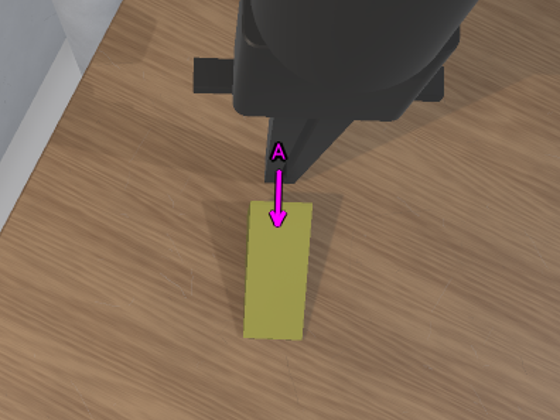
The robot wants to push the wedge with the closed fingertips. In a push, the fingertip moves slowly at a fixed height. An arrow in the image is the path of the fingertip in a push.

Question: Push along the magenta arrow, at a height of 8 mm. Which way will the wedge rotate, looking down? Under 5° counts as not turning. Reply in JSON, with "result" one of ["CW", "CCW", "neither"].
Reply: {"result": "neither"}
